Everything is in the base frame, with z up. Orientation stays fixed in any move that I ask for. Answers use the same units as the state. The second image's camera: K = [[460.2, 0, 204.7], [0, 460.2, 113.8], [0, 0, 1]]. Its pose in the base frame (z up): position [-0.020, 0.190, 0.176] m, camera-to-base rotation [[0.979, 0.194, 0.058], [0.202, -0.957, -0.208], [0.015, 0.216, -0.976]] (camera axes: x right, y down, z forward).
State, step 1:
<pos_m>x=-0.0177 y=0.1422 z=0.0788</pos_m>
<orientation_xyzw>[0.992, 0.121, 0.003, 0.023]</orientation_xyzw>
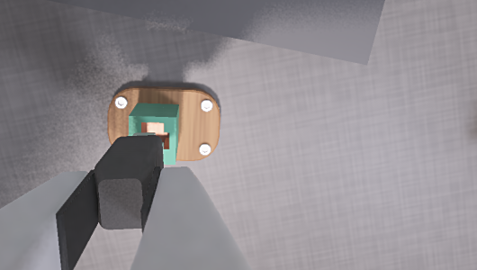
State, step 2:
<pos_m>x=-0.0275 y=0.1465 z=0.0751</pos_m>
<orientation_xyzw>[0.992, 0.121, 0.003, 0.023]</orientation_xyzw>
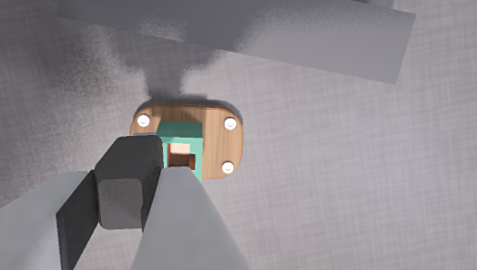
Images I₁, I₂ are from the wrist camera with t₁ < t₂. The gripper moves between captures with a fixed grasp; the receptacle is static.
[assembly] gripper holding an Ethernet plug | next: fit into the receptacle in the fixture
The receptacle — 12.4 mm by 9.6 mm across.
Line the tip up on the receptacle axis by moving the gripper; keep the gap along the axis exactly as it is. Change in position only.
x=0.0106 y=-0.0041 z=0.0000
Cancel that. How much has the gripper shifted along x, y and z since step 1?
x=-0.0098 y=0.0043 z=-0.0037
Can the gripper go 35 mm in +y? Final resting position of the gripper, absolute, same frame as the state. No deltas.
x=-0.0275 y=0.1815 z=0.0751
